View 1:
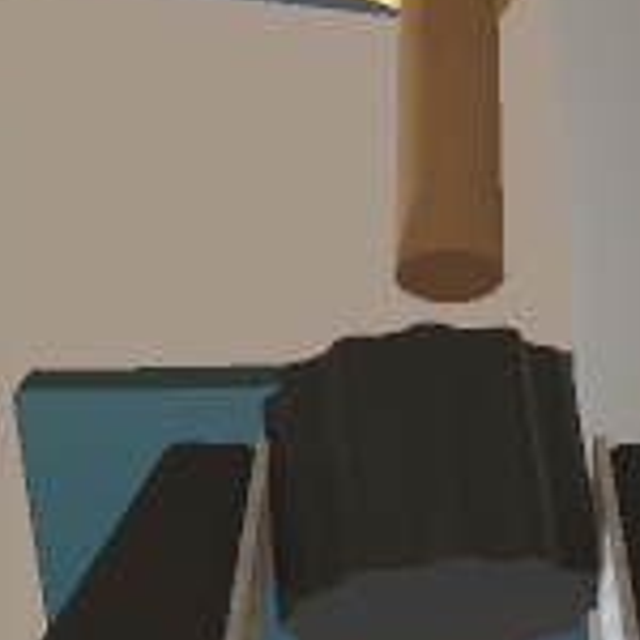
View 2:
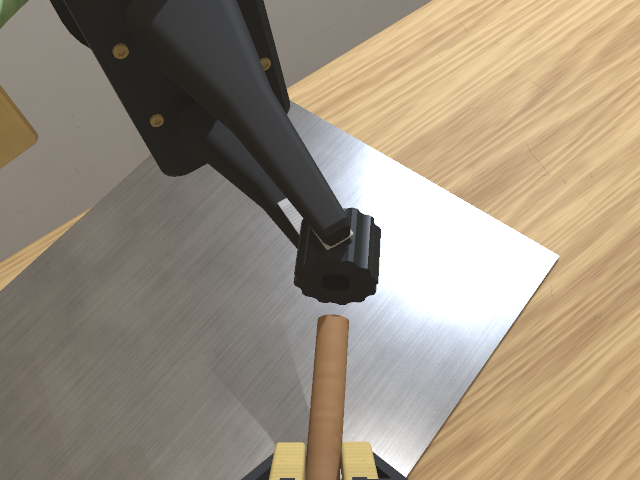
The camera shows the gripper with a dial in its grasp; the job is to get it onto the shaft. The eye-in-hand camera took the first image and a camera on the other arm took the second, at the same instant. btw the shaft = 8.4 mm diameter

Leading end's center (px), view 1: (418, 395)
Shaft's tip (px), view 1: (449, 277)
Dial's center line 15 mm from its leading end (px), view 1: (440, 584)
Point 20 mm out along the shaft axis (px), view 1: (450, 519)
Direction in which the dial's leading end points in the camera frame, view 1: [-0.10, -0.73, 0.67]
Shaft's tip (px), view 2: (333, 320)
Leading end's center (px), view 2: (335, 283)
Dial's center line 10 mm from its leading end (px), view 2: (338, 252)
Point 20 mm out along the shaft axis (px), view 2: (338, 254)
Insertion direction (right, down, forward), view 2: [-0.07, 0.86, -0.51]
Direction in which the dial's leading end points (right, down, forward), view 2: [-0.09, 0.80, -0.59]
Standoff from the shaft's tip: 10 mm
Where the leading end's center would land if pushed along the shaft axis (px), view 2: (333, 317)
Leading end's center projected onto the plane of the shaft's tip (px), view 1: (419, 278)
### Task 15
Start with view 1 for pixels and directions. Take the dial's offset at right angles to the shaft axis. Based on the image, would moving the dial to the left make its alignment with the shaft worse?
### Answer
Yes
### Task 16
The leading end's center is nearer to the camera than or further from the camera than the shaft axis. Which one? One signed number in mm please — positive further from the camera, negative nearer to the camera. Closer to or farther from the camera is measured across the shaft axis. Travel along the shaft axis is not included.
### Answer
0
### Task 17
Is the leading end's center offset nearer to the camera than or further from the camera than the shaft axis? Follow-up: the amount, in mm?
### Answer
0 mm
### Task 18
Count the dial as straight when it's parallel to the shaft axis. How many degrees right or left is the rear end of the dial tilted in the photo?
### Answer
6° right.
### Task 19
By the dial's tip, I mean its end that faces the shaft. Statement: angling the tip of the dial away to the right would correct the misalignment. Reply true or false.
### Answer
true
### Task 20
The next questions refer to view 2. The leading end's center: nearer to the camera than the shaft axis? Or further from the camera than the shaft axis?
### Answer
Nearer
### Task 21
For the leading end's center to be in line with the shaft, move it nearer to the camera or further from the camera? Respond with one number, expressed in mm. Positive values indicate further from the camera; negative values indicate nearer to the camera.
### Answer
2
